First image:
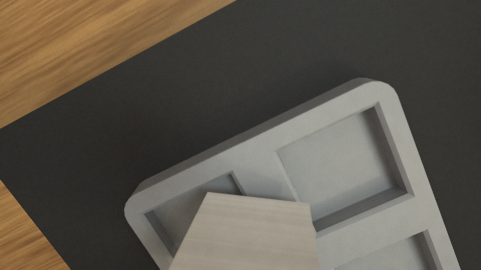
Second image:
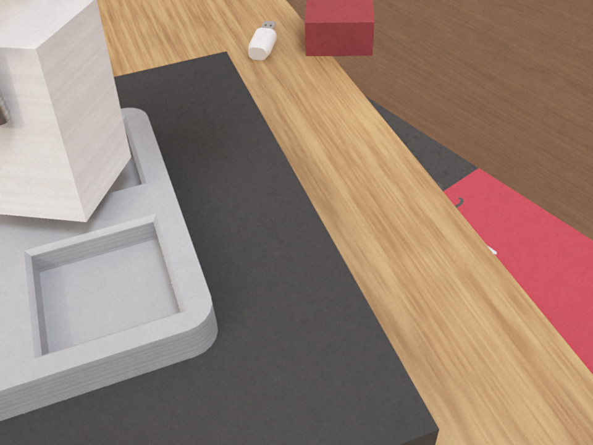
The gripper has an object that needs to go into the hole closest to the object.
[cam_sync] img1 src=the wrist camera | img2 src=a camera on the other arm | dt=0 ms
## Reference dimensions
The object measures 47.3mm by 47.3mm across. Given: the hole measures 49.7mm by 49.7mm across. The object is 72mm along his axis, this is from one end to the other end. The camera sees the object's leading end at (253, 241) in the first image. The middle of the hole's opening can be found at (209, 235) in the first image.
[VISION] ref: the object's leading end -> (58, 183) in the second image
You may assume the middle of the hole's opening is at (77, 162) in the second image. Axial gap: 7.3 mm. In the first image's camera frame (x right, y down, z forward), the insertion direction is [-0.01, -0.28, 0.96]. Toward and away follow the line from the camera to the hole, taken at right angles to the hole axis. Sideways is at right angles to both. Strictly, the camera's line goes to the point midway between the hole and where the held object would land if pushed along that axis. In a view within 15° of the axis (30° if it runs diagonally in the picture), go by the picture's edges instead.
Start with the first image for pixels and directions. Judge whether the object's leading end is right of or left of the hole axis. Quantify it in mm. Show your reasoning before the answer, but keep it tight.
Leading end at (253, 241), hole at (209, 235)
Gap along the axis ≈ 7.3 mm
Pushed straight in, it lands at (253, 232)
Its miss has a component of 43.4 px right
Scale that way ≈ 1.96 px/mm
Offset = 43.4 / 1.96 = 22.1 mm
Answer: right, 22.1 mm

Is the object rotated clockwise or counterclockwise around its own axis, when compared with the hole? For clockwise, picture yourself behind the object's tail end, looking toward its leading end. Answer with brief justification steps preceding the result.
Across its leading end, its midline runs from (206, 235) to (302, 247)
Matched to the hole, that would run from (212, 255) to (299, 225)
So it's rolled about 30° clockwise
Answer: clockwise

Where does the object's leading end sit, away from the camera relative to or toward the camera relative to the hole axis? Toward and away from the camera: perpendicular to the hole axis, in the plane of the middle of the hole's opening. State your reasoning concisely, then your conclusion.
The first image: leading end at (253, 241), hole at (209, 235)
The second image: leading end at (58, 183), hole at (77, 162)
Let g be the gap along the axis, d the offset away from the first image's camera, and s the offset to the right in the first image
s ≈ 22.2 mm
In the first image it looks -0.1 mm out along the axis: 0.57 g + 0.82 d - 0.1 s = -0.1
In the second image it looks -10.4 mm across the axis (right is positive): -0.83 d - 0.56 s = -10.4
Solving: g = 7.2 mm, d = -2.4 mm
Answer: toward
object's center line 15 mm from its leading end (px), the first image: (251, 261)
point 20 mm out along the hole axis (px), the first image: (205, 261)
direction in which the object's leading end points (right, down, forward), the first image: [0.13, -0.28, 0.95]
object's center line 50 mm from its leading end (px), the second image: (23, 74)
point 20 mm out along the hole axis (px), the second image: (64, 126)
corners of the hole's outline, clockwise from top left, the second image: (17, 143), (122, 118), (141, 181), (25, 212)
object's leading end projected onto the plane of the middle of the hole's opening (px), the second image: (63, 195)
